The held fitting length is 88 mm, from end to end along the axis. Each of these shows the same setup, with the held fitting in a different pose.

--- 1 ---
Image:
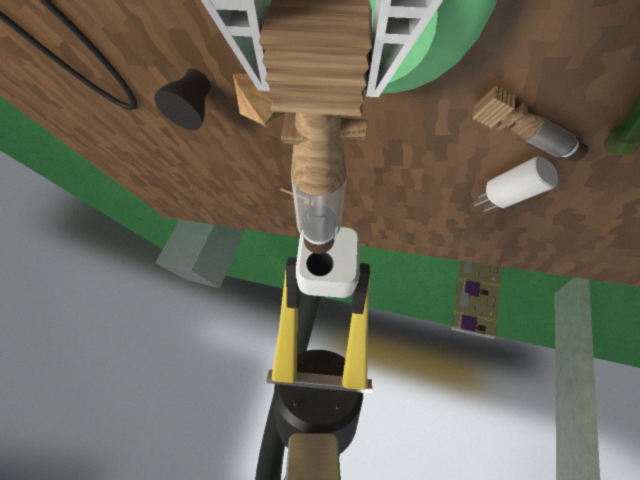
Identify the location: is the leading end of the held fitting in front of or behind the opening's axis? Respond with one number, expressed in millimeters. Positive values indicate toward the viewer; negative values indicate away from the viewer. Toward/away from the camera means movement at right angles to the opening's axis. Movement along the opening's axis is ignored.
+5.3
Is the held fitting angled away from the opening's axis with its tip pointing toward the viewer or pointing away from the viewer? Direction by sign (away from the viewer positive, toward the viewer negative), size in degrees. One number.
-2
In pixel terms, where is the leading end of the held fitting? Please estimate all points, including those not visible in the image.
(319, 240)

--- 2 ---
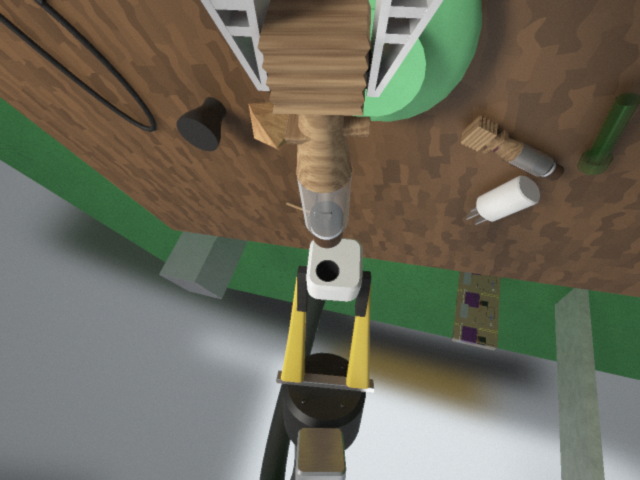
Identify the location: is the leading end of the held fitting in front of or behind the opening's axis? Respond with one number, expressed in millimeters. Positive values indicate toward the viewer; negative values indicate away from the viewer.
+10.4
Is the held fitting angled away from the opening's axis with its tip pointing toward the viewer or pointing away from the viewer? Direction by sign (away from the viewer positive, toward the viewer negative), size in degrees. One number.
+2
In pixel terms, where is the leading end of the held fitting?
(327, 235)

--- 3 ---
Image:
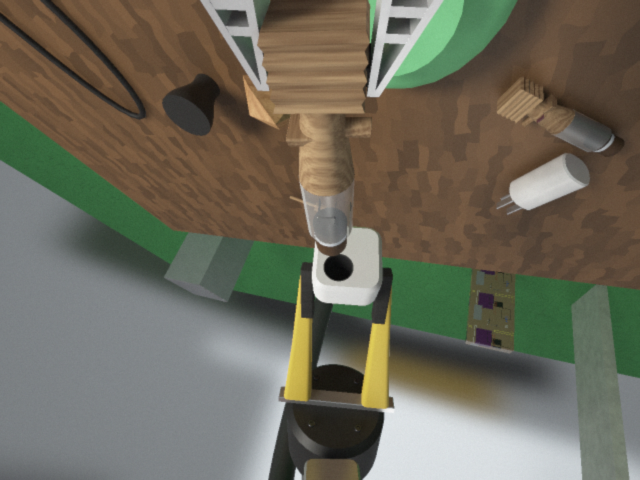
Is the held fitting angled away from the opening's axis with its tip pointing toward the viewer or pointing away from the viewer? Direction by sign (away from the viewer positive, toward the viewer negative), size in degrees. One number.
0
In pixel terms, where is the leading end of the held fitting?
(331, 243)

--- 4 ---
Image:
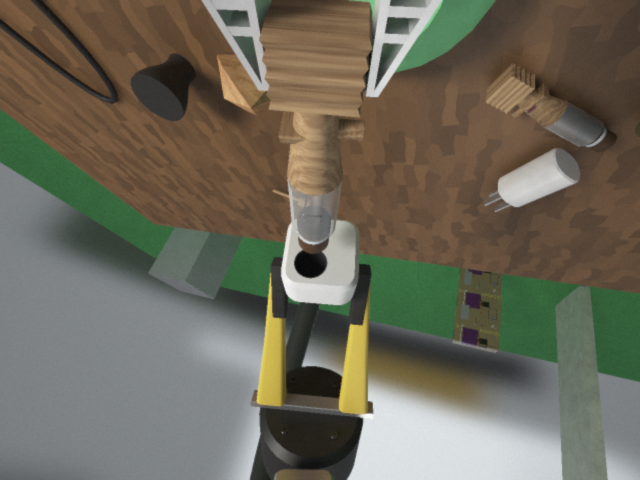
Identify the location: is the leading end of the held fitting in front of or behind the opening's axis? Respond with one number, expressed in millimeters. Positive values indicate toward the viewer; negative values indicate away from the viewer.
-5.4
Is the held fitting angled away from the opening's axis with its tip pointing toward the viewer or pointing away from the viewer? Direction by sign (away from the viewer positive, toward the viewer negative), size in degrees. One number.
0
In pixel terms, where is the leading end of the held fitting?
(313, 240)
